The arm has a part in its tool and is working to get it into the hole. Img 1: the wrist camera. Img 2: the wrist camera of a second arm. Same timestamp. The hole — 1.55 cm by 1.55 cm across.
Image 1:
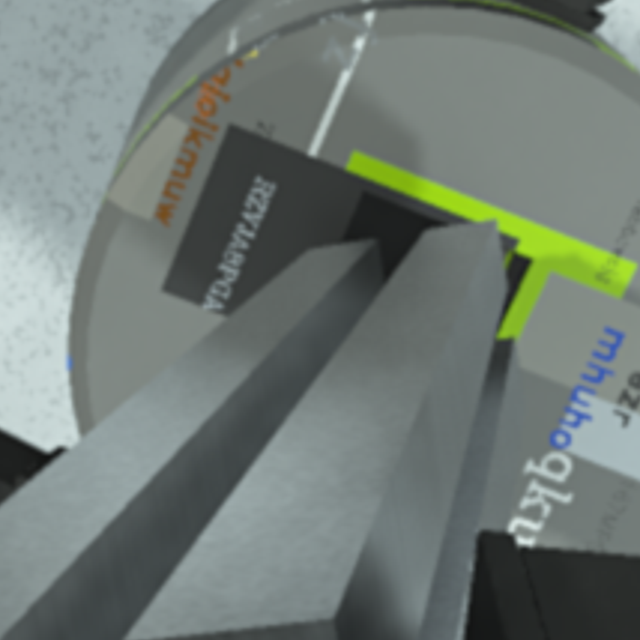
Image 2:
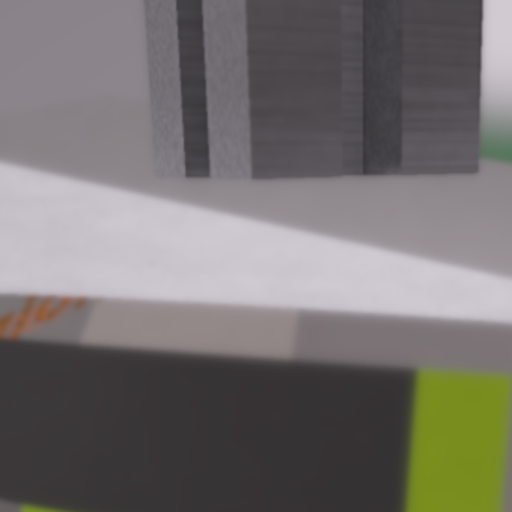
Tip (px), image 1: (416, 326)
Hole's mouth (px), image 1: (411, 307)
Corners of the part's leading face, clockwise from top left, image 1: (309, 249), (496, 218), (525, 404), (340, 430)
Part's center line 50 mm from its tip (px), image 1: (347, 457)
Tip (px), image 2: (309, 176)
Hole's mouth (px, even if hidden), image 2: (313, 323)
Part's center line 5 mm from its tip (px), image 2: (307, 91)
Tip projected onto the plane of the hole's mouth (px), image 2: (299, 322)
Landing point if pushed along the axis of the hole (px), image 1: (409, 296)
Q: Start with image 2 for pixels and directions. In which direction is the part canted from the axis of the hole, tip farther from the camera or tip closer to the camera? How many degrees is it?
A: Farther, 10 degrees
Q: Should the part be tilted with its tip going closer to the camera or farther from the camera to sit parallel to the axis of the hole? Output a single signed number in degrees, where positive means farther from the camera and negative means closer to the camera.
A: -10
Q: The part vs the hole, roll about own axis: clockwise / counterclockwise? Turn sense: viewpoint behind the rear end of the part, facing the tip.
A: Counterclockwise
